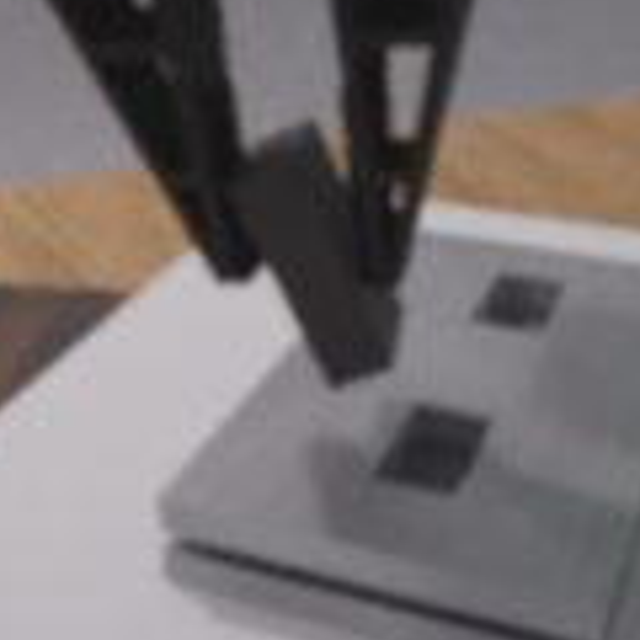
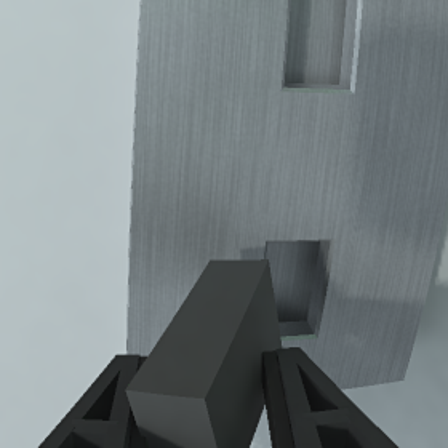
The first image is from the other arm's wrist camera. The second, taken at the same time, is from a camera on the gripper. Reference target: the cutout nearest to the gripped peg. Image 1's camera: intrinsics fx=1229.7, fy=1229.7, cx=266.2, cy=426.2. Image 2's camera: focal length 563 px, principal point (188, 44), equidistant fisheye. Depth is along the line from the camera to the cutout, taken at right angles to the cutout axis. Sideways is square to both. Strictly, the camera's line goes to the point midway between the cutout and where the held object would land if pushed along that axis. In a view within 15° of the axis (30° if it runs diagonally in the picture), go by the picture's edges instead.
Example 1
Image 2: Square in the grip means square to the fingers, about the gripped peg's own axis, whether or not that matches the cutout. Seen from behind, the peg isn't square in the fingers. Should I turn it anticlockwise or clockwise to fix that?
clockwise
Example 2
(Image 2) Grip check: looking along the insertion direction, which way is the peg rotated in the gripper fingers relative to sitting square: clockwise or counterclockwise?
Counterclockwise
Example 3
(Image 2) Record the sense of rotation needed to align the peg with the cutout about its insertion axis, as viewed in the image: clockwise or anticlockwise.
clockwise
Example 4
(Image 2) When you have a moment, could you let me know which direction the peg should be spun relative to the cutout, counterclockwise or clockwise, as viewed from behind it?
Clockwise
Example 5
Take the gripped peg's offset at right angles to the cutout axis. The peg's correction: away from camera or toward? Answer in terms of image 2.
Away from the camera.
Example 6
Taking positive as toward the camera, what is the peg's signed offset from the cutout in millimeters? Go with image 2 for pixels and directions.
+9 mm
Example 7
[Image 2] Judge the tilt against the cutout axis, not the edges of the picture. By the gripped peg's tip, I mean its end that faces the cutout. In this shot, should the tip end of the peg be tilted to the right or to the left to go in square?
It should be tilted to the left.
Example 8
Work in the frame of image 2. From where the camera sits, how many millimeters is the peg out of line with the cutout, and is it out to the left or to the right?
9 mm, to the left
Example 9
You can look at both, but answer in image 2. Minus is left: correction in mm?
9 mm
